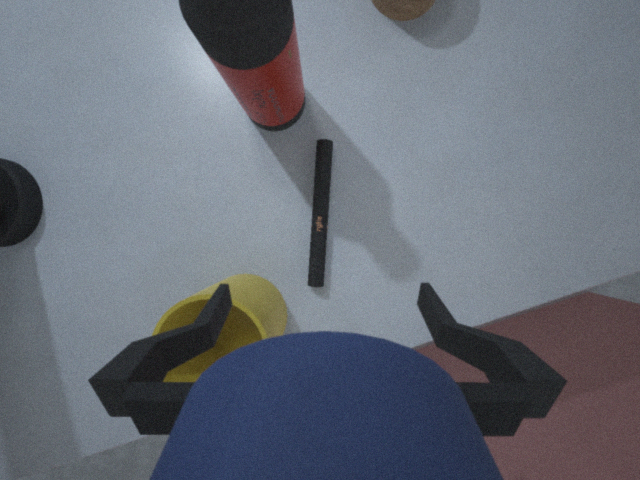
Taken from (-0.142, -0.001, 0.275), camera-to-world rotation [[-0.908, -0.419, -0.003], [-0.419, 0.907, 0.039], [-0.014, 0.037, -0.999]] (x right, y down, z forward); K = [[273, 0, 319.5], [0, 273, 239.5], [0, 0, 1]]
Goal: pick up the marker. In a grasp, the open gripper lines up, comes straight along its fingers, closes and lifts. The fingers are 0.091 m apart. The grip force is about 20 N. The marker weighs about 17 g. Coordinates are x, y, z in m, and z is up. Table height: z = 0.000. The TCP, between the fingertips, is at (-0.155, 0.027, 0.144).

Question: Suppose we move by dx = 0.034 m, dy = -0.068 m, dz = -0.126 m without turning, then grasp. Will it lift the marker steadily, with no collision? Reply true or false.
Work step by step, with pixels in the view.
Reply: Open fingertips: (272, 182) and (369, 181)
Their height above the table: 0.017 m
Way in: clear.
The fingers overlap it by 0.001 m from their tips.
They meet a corner or a slope.
That's too steep for friction to hold.
Answer: false

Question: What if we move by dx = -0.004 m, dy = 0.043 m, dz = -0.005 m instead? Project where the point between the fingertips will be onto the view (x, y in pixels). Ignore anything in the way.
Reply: (295, 371)

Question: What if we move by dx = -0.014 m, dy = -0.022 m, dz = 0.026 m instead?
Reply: (382, 274)

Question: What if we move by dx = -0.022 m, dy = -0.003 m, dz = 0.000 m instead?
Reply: (368, 307)

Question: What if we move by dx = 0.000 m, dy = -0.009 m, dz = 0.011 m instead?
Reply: (333, 280)
